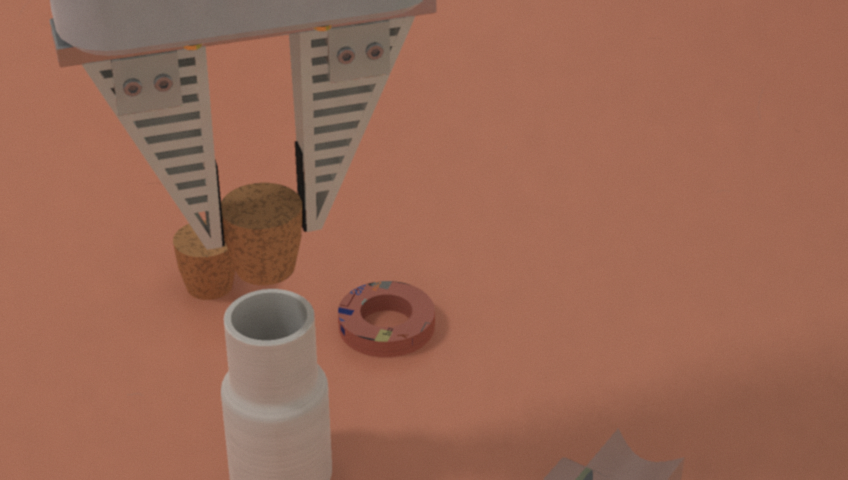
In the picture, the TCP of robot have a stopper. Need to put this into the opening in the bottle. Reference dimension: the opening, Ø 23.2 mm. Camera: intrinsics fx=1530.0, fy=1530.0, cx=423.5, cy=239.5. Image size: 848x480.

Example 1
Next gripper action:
It's lined up and straight, so slide it straight in.

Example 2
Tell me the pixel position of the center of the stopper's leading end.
(265, 267)

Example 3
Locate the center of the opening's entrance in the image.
(269, 315)

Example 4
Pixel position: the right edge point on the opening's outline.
(307, 312)

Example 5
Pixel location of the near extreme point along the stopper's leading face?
(266, 285)

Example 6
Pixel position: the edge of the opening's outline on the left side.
(230, 319)

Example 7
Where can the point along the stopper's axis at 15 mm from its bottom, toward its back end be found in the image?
(262, 226)

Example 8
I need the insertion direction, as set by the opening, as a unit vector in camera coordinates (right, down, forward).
[0.00, 0.81, 0.59]

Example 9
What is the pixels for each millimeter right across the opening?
3.3

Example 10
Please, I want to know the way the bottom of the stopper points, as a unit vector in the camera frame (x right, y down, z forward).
[0.00, 0.81, 0.59]

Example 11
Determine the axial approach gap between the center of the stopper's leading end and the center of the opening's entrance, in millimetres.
18

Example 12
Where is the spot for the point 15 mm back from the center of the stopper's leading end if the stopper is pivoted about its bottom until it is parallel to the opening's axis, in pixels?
(262, 226)

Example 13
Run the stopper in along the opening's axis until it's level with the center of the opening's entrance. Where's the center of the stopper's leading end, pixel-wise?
(269, 315)
